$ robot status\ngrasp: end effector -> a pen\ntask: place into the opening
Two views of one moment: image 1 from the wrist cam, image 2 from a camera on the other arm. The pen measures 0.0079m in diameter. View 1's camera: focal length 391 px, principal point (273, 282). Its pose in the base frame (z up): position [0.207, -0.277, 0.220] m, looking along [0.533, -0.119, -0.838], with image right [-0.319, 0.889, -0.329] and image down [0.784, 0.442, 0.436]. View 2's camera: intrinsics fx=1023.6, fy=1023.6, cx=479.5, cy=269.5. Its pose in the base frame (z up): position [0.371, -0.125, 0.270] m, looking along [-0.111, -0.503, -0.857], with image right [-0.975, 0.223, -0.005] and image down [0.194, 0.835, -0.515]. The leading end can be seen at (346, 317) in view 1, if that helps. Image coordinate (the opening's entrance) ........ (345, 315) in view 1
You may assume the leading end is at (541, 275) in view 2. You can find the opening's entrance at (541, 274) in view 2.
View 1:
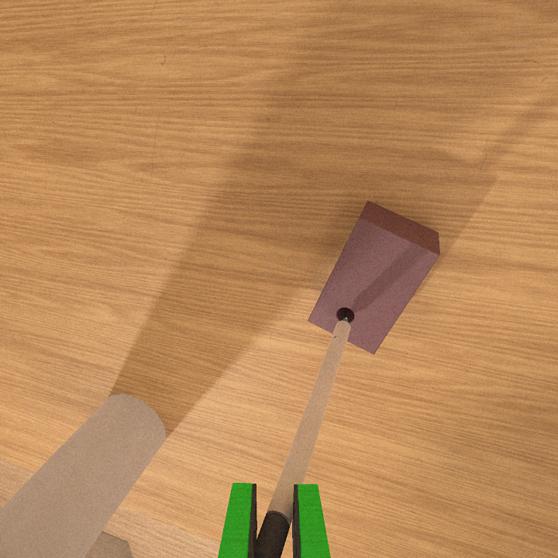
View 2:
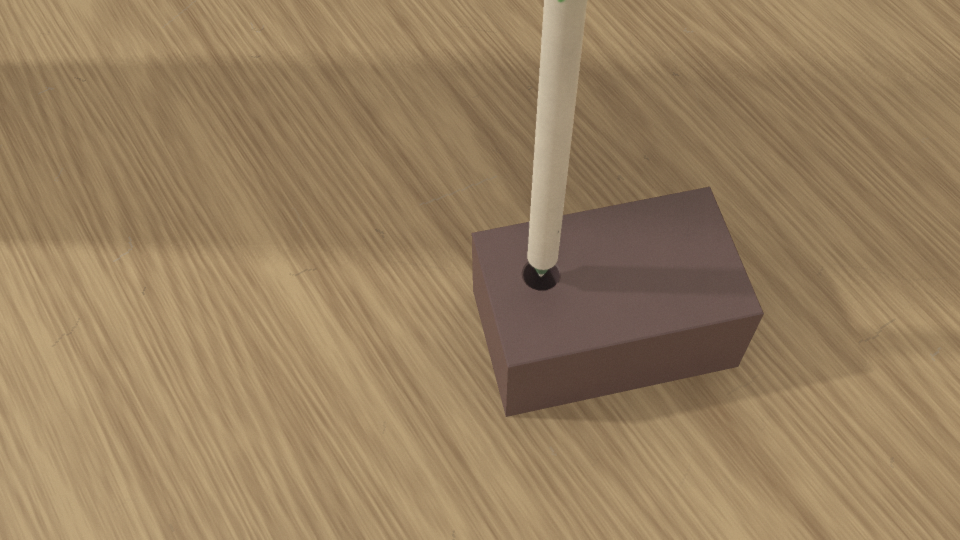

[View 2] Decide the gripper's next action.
Move the pen 1.0 mm away from the camera. Then push it straight in.
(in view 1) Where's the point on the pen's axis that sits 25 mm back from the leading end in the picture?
(337, 343)
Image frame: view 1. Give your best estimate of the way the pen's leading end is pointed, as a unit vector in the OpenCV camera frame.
[0.33, -0.44, 0.84]
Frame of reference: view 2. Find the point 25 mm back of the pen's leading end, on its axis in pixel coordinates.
(545, 223)
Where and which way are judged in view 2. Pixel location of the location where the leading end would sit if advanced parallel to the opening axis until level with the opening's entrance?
(540, 277)
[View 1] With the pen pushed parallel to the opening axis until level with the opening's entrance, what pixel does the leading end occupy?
(346, 316)
